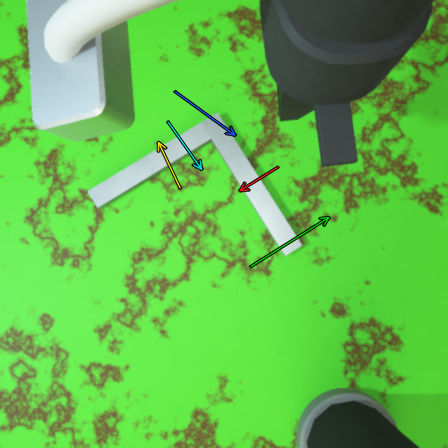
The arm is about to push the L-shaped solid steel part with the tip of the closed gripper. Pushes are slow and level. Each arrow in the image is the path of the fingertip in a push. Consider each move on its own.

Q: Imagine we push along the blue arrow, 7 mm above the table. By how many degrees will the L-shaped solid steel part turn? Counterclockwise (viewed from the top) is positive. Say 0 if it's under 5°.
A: -16

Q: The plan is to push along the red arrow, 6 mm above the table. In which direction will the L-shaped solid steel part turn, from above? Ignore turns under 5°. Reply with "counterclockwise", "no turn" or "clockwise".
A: clockwise

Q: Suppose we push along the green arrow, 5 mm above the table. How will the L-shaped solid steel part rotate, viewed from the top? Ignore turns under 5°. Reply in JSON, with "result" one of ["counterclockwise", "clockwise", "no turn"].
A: {"result": "counterclockwise"}
